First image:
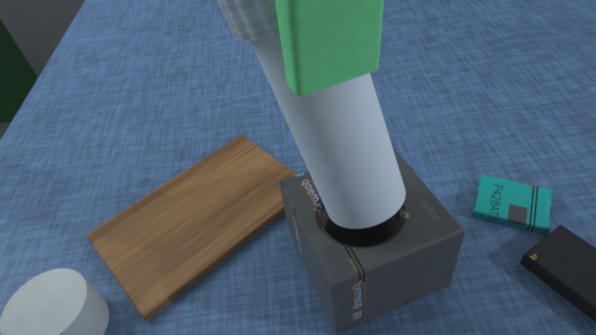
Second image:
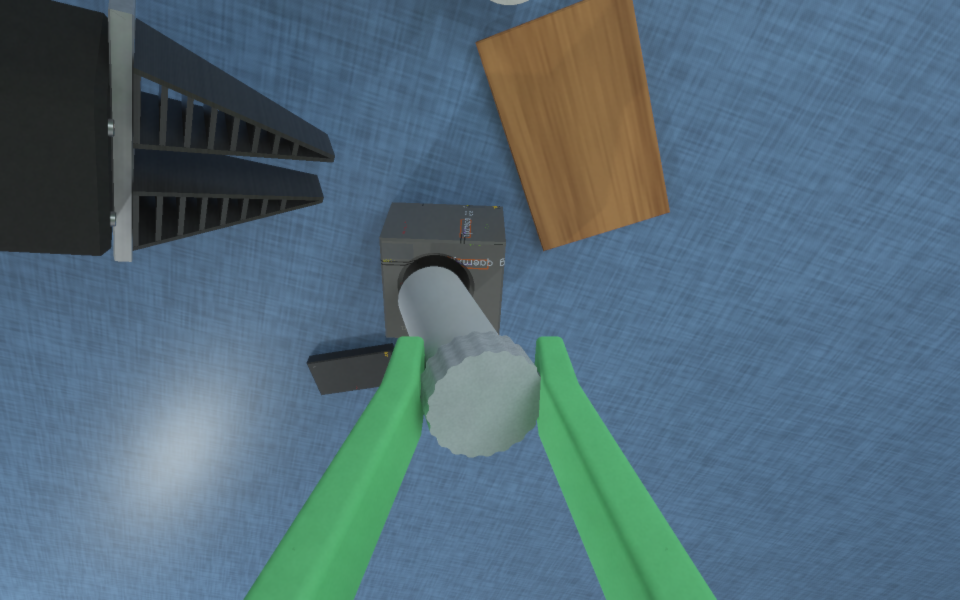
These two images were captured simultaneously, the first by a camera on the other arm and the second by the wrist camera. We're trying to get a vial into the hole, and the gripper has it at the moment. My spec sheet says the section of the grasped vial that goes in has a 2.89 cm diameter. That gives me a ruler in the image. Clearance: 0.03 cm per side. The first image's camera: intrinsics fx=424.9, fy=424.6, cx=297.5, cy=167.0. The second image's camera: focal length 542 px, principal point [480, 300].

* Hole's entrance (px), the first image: [359, 210]
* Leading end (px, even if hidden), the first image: [366, 201]
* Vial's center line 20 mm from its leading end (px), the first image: [349, 158]
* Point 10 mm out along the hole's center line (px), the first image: [359, 193]
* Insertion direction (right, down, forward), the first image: [0.11, 0.70, 0.71]
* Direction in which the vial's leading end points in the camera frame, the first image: [0.36, 0.78, 0.52]
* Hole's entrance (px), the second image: [436, 287]
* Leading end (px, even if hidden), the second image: [431, 297]
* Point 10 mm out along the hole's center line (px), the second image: [434, 299]
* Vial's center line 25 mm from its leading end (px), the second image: [444, 321]
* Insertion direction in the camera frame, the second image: [0.00, -0.54, 0.84]
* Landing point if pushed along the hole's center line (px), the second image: [432, 290]
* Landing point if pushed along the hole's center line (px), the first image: [366, 211]

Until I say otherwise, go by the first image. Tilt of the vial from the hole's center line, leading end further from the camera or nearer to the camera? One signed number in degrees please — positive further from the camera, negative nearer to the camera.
-9

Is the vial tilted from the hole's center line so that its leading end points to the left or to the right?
Right

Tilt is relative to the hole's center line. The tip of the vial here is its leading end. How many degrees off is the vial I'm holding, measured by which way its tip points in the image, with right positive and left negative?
16°

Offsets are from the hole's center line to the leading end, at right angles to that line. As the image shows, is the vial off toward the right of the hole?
Yes
